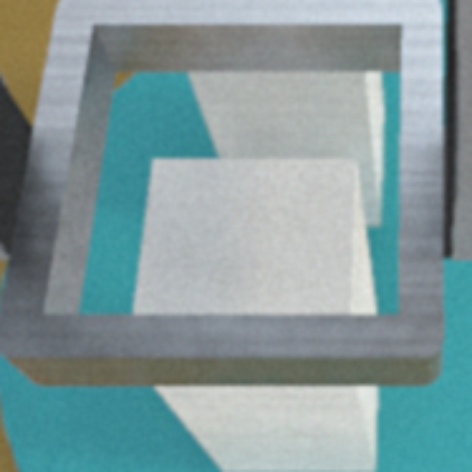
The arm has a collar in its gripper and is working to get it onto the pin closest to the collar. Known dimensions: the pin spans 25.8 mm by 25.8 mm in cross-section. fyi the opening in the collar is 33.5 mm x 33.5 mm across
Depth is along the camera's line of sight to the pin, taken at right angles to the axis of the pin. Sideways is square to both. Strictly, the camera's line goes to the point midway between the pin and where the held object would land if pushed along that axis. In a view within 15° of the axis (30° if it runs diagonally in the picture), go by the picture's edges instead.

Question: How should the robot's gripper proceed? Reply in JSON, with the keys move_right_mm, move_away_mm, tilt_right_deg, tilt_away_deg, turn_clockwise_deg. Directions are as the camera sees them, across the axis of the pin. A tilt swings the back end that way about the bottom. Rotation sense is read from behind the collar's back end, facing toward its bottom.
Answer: {"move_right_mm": -2.3, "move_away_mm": 1.0, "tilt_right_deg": 0, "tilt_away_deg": 0, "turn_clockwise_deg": 0}
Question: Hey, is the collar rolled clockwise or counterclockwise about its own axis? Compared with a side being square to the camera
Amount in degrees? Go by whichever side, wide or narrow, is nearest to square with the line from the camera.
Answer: clockwise, 21 deg
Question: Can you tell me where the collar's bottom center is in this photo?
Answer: [249, 200]
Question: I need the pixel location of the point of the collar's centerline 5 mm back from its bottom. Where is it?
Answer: [241, 178]
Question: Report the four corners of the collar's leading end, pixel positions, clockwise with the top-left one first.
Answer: [84, 41], [440, 41], [442, 386], [24, 386]
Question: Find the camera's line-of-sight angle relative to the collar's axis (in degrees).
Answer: 28 deg
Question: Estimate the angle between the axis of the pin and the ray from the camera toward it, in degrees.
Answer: 26 deg
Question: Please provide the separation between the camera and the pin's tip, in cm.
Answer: 12.9 cm
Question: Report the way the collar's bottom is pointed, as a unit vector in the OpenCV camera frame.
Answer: [0.00, 0.44, 0.90]
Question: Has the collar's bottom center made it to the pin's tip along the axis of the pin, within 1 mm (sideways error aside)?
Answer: no
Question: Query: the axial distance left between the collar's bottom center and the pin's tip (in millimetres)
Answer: 14 mm
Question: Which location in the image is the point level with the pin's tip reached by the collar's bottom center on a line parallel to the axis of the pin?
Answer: [267, 252]
